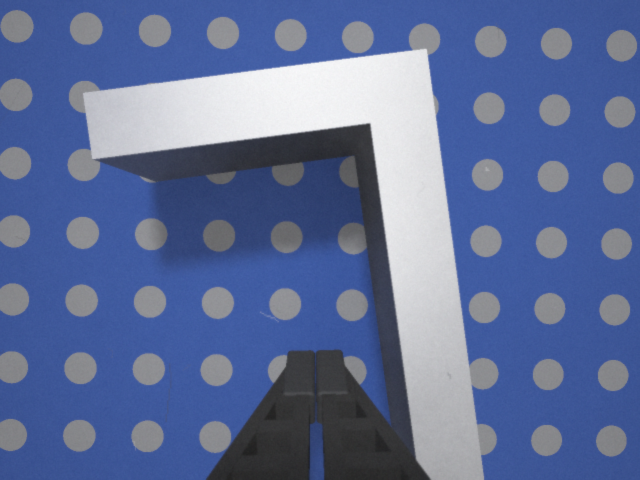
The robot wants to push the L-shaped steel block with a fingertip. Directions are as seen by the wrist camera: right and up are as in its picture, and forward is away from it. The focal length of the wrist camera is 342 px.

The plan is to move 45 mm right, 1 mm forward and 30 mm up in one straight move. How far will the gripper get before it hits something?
About 10 mm

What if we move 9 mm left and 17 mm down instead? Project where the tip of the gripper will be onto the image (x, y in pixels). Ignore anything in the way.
[284, 419]
